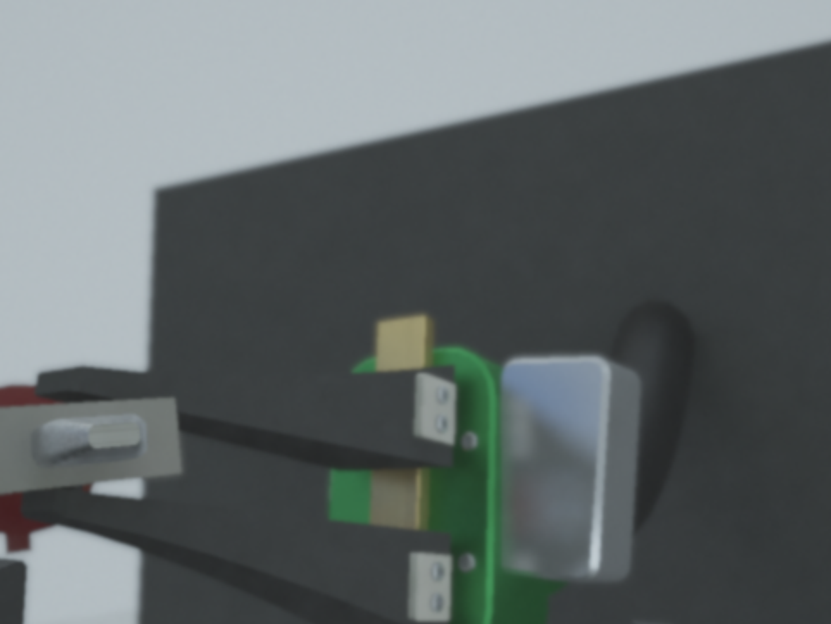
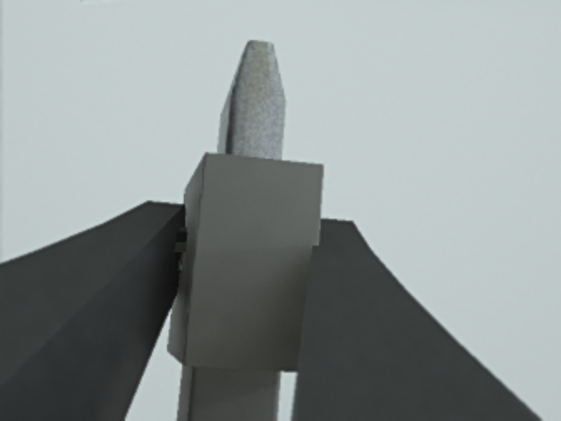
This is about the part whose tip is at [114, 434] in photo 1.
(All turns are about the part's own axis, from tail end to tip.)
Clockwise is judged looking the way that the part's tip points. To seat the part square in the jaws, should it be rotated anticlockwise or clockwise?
anticlockwise
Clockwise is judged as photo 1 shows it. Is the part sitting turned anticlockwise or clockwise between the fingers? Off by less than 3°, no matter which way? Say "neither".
anticlockwise
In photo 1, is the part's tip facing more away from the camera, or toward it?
toward
